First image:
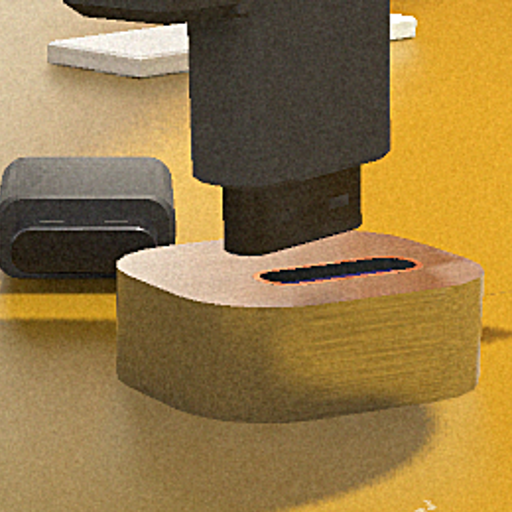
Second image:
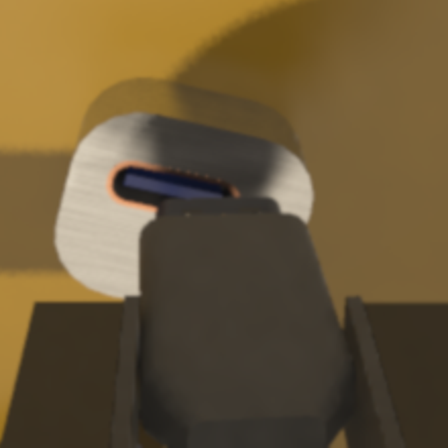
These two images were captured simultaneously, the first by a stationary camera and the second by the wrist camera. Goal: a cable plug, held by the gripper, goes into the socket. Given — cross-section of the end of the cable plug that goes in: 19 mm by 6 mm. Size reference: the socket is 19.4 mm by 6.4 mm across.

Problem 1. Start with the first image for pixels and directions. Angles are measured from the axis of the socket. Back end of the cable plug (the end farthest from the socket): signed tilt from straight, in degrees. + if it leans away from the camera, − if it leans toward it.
-2°
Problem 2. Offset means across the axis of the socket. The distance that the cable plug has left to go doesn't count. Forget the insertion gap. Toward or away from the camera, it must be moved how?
Away from the camera
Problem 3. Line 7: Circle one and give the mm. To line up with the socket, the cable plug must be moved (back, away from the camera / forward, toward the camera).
Back, away from the camera, 4.4 mm
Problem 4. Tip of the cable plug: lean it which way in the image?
Left
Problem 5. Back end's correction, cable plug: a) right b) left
a
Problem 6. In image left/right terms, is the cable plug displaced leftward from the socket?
Yes
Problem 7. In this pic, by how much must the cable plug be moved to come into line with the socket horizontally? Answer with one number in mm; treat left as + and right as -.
-5.1 mm
